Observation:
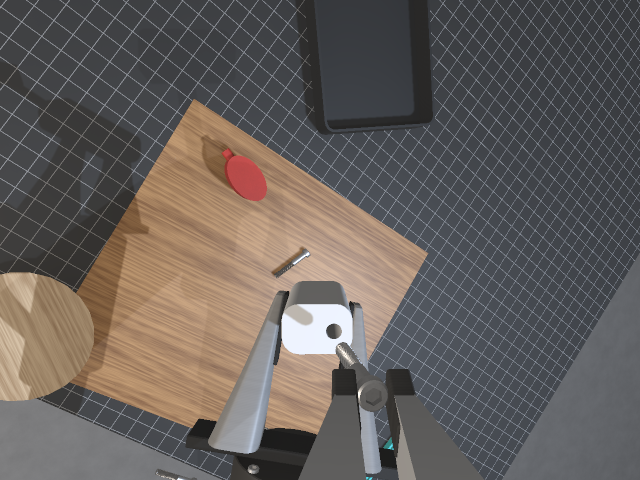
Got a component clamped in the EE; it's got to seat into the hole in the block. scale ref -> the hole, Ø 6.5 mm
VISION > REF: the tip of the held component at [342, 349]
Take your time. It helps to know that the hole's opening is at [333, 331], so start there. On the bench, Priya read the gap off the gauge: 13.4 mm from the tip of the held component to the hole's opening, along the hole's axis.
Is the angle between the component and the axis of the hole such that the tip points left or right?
left
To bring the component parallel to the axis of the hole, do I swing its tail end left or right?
left
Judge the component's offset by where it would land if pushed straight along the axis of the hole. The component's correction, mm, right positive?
-2.5 mm
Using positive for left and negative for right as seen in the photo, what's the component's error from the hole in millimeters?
-2.5 mm
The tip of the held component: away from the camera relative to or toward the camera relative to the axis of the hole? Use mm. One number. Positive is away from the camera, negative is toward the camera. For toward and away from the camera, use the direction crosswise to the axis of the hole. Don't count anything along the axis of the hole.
3.4
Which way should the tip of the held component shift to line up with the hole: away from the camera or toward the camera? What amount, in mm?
toward, 3.4 mm
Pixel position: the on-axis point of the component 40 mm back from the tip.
[371, 393]
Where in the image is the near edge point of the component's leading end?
[341, 342]
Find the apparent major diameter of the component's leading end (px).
15 px
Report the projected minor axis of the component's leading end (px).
14 px
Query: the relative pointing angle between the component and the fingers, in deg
23°
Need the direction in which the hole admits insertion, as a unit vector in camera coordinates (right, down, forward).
[0.00, -0.08, 1.00]
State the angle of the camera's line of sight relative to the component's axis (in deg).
22°
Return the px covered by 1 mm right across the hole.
2.4
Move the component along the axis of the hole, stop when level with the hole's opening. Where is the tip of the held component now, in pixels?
[341, 338]
